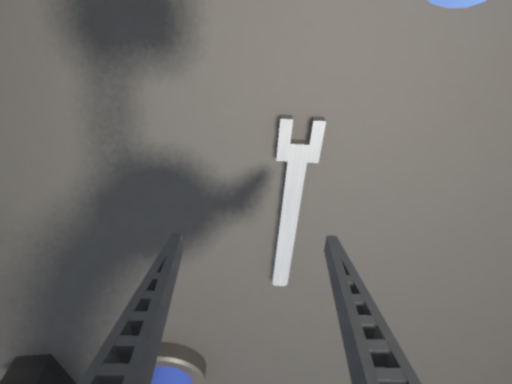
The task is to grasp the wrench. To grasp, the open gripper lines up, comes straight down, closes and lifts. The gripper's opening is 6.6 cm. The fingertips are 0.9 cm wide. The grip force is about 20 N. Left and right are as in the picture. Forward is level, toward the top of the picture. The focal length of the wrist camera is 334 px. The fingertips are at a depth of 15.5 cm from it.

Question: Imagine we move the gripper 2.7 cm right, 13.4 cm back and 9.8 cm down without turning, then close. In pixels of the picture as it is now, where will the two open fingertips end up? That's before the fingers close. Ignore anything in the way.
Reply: (249, 275) and (320, 277)

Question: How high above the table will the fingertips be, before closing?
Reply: 0.2 cm

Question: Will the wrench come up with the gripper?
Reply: Yes

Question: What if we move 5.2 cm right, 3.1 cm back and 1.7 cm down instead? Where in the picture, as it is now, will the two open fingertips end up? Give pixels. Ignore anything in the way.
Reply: (288, 261) and (407, 263)

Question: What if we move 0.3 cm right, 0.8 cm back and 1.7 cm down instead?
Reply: (195, 228) and (323, 231)

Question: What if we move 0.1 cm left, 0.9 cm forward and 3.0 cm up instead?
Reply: (160, 278) and (337, 281)

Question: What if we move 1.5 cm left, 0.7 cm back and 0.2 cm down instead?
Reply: (154, 249) and (292, 251)
